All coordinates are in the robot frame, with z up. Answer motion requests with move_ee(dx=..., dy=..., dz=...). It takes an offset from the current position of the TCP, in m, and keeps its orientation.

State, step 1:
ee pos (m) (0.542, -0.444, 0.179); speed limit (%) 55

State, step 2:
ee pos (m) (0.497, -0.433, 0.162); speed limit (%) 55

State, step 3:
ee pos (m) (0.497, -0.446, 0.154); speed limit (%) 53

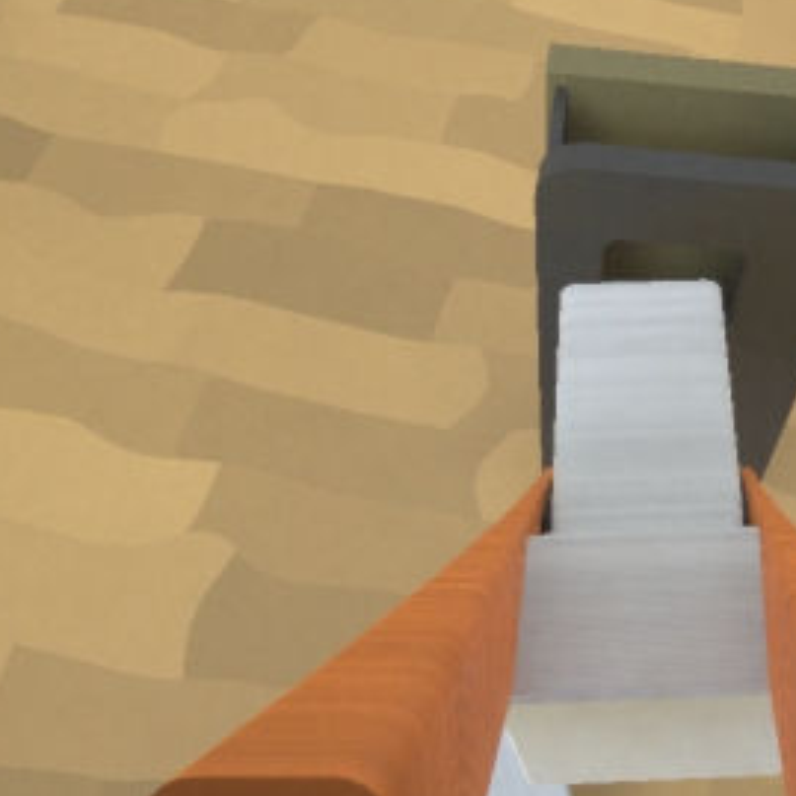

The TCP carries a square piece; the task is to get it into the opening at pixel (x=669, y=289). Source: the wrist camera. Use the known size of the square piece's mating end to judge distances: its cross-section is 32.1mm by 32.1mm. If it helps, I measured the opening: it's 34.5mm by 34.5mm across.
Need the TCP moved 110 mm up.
move_ee(dx=0.000, dy=0.000, dz=0.110)
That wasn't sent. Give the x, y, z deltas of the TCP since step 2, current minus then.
(0.000, -0.013, -0.008)
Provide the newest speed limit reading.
53%
